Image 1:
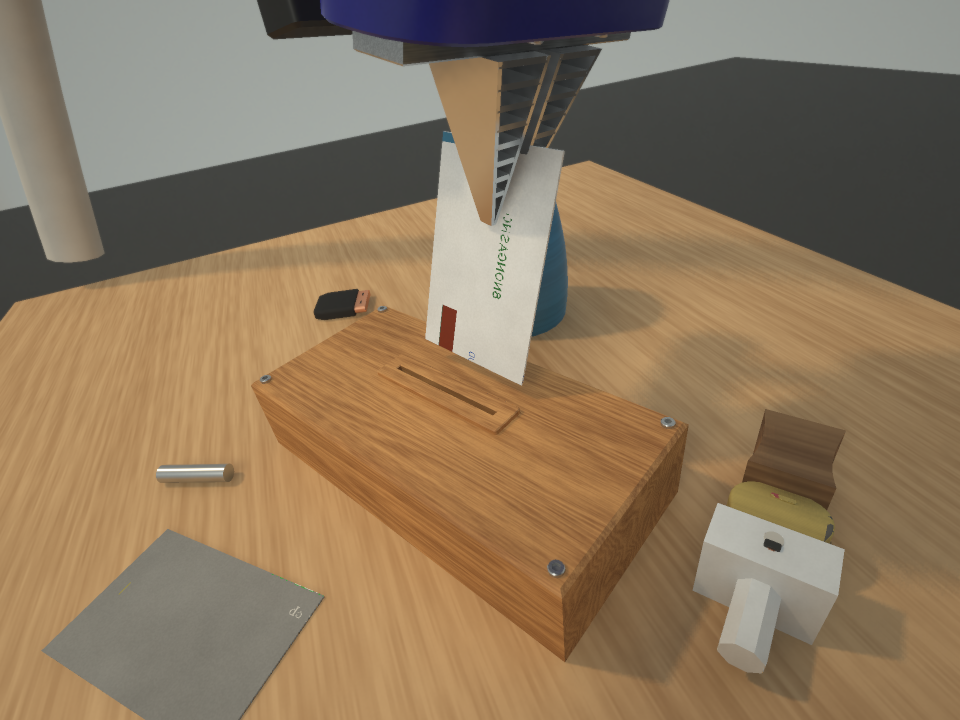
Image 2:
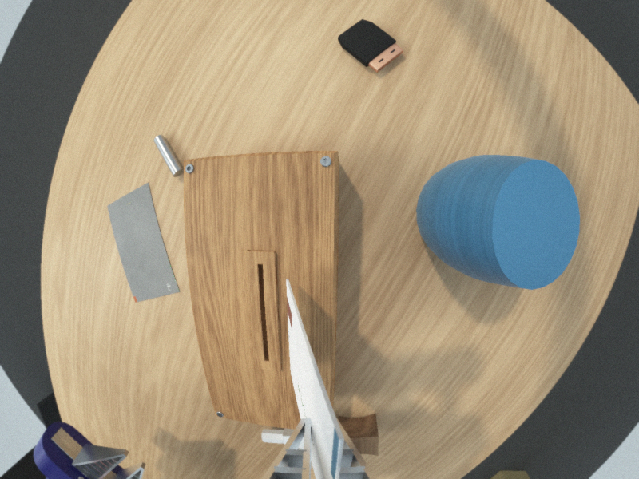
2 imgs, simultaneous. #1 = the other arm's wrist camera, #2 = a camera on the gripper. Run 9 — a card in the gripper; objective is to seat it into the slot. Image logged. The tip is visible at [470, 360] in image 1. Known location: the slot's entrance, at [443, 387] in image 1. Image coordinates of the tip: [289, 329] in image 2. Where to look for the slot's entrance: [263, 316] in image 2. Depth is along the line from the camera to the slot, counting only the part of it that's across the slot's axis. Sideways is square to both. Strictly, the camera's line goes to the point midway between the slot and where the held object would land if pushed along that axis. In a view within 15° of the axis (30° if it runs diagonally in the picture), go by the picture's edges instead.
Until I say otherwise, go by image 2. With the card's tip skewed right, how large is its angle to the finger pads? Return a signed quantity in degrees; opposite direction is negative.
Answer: -12

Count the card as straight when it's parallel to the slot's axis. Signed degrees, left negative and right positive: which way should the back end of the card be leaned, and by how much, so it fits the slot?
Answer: -17°

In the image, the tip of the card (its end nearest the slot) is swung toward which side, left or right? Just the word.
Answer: left

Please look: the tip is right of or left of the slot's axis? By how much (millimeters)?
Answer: 14.5 mm right

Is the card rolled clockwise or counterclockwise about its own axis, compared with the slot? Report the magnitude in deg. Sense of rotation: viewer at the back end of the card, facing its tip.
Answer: 0 degrees
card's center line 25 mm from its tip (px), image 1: [477, 304]
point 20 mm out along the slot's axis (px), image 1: [435, 348]
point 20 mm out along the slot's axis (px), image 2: [250, 334]
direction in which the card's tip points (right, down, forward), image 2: [-0.21, -0.20, 0.96]
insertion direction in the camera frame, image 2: [0.09, -0.14, 0.99]
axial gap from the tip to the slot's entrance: 5.9 mm
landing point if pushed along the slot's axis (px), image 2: [291, 324]
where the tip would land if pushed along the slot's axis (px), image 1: [472, 371]

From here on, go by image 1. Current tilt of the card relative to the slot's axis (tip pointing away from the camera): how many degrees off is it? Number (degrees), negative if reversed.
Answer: -9

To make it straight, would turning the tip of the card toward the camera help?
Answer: No
